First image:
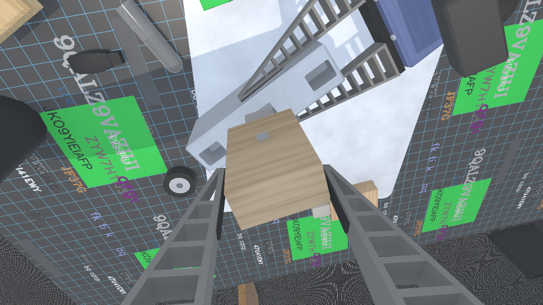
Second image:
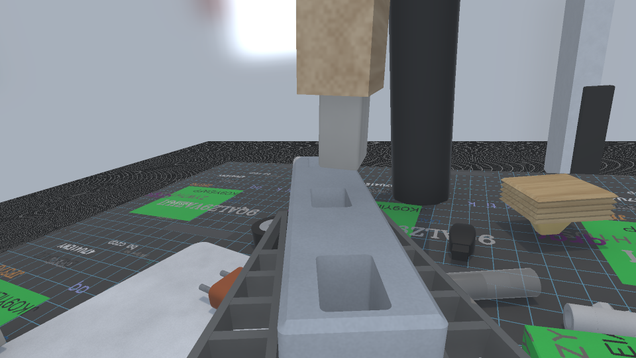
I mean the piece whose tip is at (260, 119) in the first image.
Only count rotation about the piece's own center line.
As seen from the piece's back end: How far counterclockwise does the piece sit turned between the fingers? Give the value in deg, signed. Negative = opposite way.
17.4
